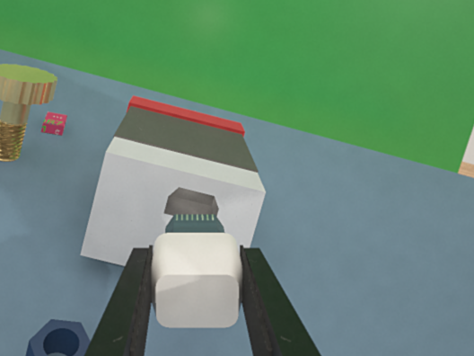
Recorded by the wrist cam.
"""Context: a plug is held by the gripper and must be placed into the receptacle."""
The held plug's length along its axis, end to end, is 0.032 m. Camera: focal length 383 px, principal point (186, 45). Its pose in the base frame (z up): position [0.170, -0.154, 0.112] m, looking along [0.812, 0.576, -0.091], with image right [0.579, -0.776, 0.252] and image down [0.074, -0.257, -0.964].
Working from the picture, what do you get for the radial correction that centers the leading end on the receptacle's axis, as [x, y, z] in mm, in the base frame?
[0.0, 0.0, -1.3]
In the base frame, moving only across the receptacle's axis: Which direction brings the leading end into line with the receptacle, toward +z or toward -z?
-z
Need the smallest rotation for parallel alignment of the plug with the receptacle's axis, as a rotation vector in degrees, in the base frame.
[0, 0, 0]
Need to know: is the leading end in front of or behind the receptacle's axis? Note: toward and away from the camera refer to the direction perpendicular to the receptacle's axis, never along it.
in front
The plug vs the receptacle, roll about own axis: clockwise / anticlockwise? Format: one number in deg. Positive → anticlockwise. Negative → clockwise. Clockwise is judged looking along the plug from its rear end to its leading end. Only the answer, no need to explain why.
15
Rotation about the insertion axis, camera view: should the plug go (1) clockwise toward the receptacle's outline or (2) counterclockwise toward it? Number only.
1
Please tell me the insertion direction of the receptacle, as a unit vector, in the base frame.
[0.80, 0.60, 0.00]
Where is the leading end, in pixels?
(194, 229)
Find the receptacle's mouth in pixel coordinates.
(192, 205)
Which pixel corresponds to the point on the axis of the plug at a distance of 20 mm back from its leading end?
(196, 268)
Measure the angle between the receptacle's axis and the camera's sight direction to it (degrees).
28
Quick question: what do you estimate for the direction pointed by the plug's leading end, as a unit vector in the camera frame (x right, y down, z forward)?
[0.00, -0.09, 1.00]
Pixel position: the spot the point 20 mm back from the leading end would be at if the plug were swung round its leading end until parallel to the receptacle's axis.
(196, 268)
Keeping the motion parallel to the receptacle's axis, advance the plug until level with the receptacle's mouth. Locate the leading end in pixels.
(193, 202)
